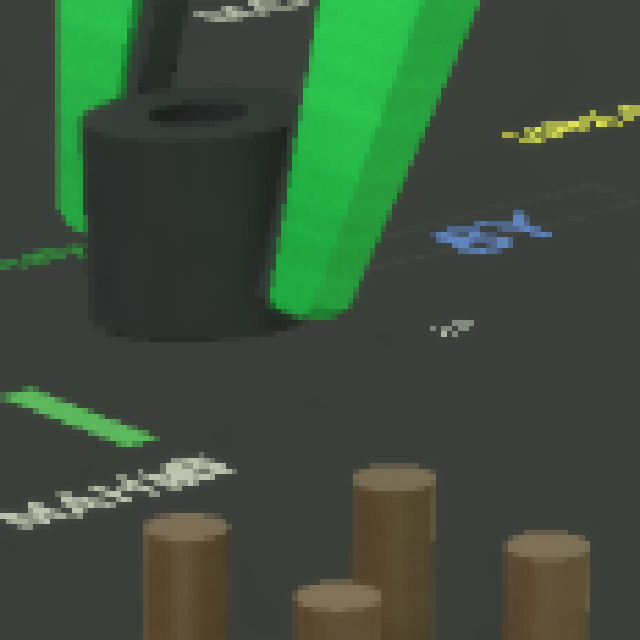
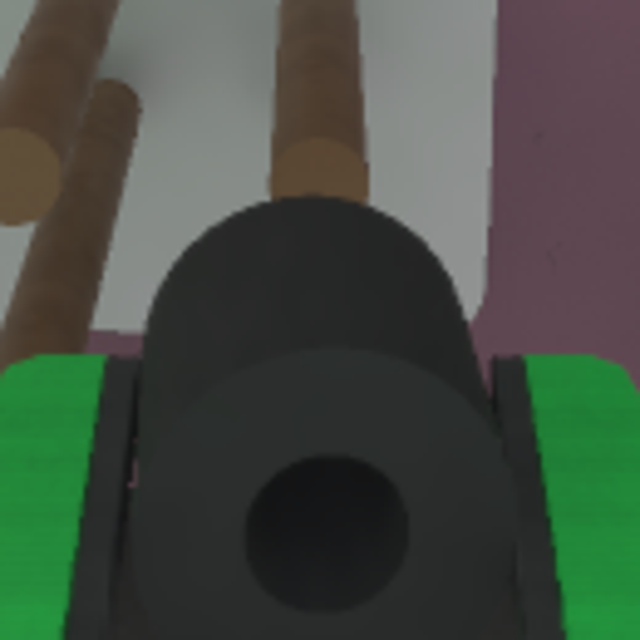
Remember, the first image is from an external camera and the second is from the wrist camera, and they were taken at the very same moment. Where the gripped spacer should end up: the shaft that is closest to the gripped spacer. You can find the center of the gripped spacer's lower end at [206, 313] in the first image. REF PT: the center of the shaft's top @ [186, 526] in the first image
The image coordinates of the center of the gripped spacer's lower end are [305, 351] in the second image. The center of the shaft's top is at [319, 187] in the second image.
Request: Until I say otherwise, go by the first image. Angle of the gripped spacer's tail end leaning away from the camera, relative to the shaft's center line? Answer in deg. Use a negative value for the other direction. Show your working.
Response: If it were straight, the gripped spacer would be seen about 73° from end-on
It's seen about 76° from end-on
Its tail end leans 76 - 73 = 3° away from the camera, so its leading end points toward the camera
=> 3

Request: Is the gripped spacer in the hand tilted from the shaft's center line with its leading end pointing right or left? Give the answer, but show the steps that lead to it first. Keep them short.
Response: Leading end at [206, 313]
10 mm back along its center line: [201, 204]
If it were straight, that would be at [206, 205]
The difference has a component of 4.9 px left
At about 10.99 px/mm, that's 4.9 / 10.99 = 0.4 mm
Its tail end leans asin(0.4 / 10) = 2° that way, so its leading end points right
=> right

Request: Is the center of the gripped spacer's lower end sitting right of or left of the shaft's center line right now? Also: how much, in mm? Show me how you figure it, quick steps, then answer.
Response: Leading end at [206, 313], shaft at [186, 526]
Gap along the axis ≈ 20.3 mm
Pushed straight on, it lands at [205, 526]
Its miss has a component of 18.6 px right
Scale that way ≈ 10.75 px/mm
Offset = 18.6 / 10.75 = 1.7 mm
=> 1.7 mm right
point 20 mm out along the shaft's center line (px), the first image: [187, 316]
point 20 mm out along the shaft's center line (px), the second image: [320, 327]
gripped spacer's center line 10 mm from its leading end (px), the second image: [316, 443]
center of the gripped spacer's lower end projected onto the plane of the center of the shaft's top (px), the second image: [306, 204]
